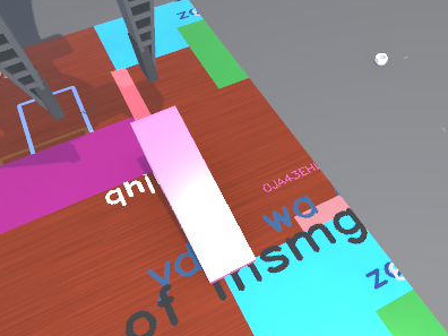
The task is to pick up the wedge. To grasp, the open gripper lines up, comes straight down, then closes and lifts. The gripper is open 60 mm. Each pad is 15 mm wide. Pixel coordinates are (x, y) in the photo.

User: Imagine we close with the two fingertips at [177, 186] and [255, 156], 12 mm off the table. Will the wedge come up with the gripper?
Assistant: No
